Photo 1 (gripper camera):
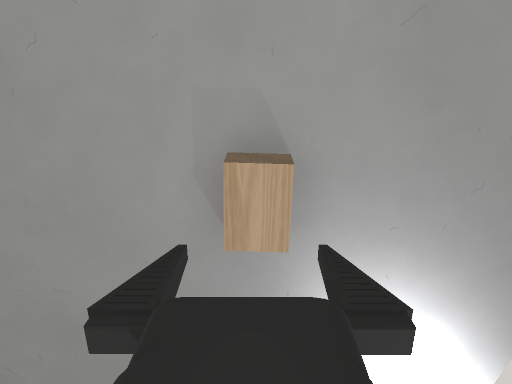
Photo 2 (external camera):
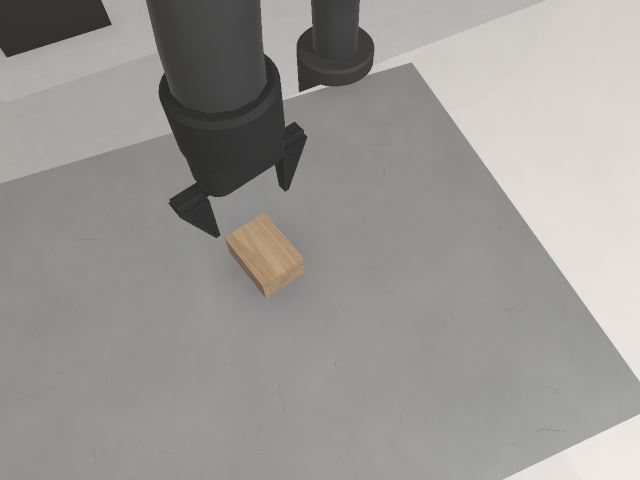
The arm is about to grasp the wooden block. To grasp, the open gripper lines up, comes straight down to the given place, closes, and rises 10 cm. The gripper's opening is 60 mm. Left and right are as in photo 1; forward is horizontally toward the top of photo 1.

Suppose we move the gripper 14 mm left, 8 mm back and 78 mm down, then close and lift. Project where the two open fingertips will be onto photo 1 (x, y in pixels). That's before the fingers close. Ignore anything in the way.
[190, 206] and [278, 206]

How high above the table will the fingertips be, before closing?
7 mm

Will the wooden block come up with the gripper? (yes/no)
no
